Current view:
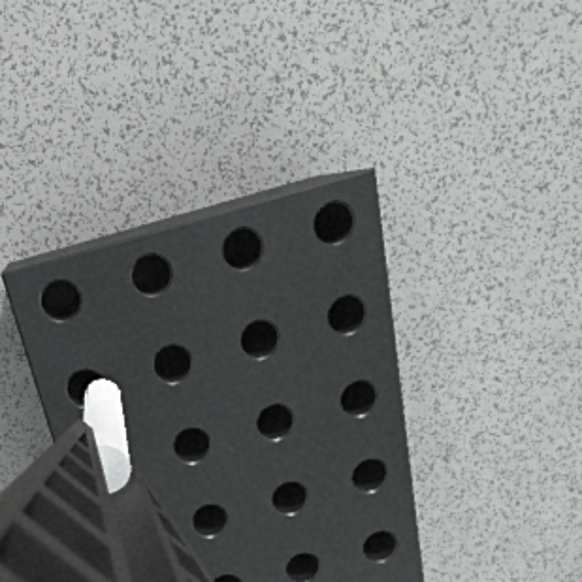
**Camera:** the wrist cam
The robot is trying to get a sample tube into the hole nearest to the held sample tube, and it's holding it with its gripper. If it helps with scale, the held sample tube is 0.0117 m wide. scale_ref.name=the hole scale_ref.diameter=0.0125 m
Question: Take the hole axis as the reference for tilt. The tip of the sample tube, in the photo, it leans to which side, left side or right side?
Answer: right

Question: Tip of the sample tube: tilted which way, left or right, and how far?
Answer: 4° to the right

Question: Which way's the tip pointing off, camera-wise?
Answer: Away from the camera.

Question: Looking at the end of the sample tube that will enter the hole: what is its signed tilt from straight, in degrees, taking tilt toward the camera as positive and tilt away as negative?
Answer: -2°

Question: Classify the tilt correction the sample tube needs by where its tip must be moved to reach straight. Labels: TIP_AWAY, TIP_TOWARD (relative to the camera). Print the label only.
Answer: TIP_TOWARD

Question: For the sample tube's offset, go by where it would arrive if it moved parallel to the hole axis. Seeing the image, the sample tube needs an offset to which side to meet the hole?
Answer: The left

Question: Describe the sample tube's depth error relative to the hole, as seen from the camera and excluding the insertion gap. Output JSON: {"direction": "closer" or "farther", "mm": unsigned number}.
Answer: {"direction": "farther", "mm": 2.0}

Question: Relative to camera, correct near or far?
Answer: Near
